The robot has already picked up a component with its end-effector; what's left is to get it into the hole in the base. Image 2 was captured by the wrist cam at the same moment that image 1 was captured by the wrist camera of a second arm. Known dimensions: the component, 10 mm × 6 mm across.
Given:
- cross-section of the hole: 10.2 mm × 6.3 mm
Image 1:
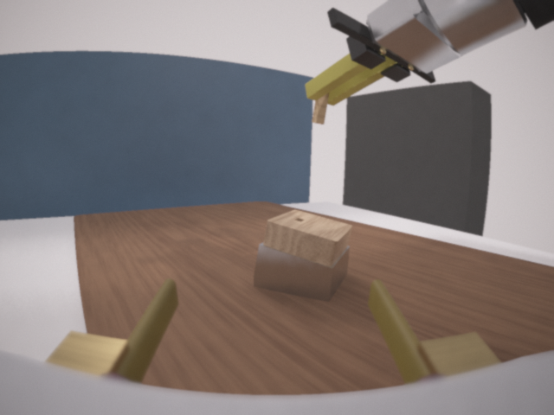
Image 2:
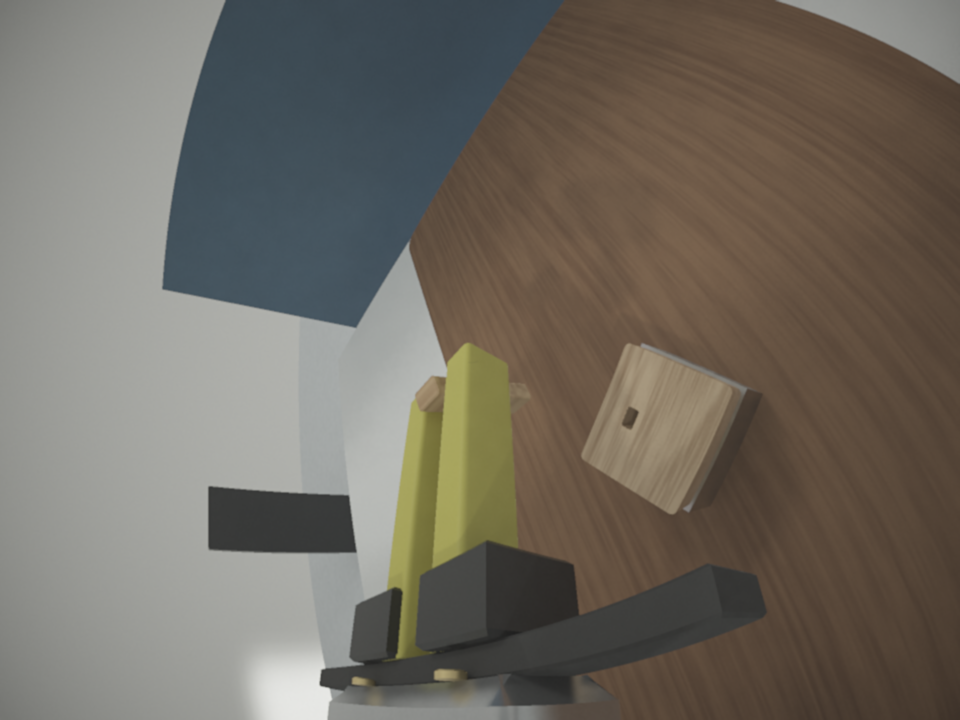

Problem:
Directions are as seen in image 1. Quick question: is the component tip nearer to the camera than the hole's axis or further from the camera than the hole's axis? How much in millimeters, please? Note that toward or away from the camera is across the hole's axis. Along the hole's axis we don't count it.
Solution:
6.8 mm further
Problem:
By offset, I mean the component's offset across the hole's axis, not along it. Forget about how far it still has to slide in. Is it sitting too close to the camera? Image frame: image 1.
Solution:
No
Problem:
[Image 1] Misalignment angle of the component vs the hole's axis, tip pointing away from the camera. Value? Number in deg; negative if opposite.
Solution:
0
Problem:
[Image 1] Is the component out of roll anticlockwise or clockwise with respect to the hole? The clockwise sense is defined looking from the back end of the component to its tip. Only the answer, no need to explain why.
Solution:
clockwise
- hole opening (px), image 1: [299, 219]
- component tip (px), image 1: [317, 123]
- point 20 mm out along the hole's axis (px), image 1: [304, 197]
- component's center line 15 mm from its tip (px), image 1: [320, 106]
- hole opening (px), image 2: [630, 418]
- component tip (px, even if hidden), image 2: [518, 399]
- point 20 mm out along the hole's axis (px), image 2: [610, 418]
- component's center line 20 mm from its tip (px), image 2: [473, 396]
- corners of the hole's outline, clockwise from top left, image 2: [628, 405], [639, 411], [631, 430], [620, 425]
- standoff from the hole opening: 83.6 mm
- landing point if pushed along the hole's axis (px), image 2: [630, 404]
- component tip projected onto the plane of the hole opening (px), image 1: [299, 217]
